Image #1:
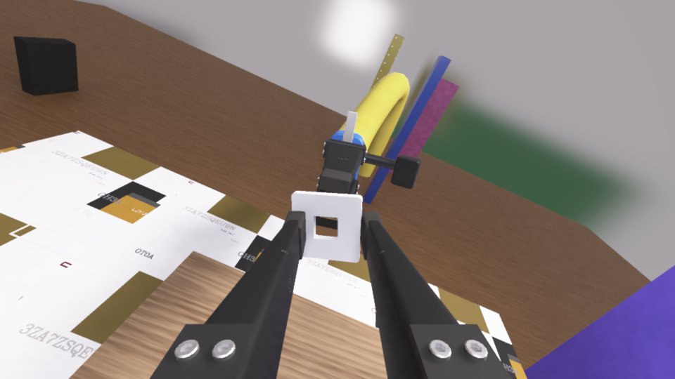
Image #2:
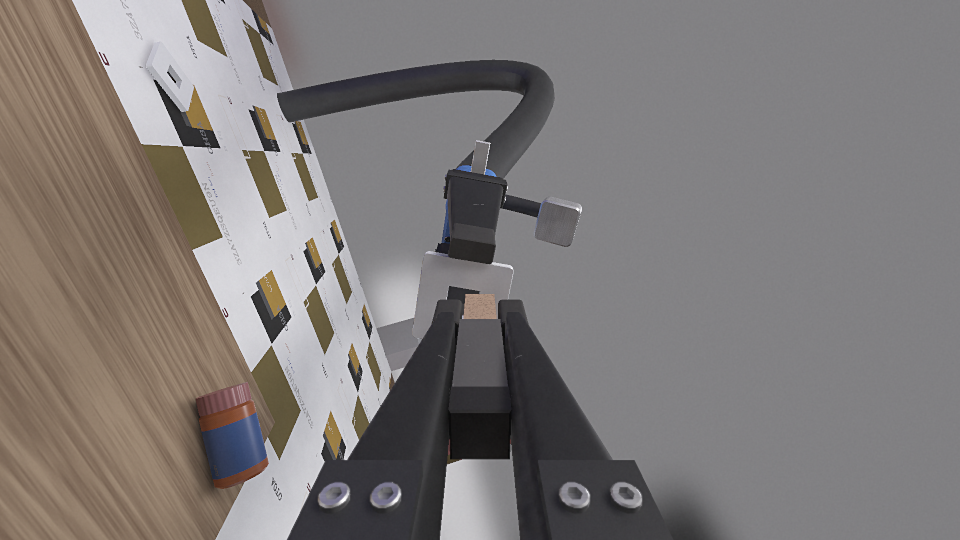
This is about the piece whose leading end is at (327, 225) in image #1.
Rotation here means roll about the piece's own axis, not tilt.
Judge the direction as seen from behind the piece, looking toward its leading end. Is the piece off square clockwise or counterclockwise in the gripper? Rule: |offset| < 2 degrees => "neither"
neither
